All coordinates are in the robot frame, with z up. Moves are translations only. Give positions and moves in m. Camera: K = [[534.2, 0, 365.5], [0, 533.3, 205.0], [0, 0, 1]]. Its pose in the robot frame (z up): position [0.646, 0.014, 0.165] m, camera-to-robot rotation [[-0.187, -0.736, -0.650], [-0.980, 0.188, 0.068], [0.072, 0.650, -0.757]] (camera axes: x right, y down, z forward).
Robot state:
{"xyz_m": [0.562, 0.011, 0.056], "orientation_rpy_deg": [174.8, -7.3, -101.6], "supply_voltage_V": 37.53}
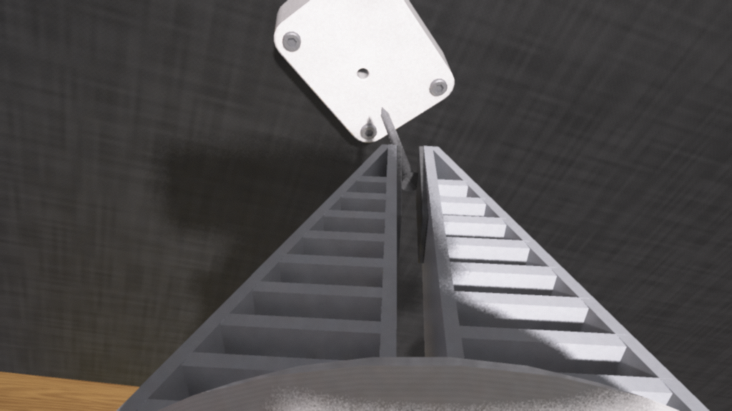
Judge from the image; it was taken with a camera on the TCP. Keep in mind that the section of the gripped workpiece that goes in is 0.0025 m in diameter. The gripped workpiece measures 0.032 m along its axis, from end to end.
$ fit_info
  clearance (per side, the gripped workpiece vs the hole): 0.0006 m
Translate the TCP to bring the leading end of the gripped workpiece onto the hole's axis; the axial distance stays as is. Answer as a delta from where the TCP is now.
[0.003, 0.004, 0.000]
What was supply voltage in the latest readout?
37.53 V
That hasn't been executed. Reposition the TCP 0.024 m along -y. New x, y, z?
[0.562, -0.013, 0.056]
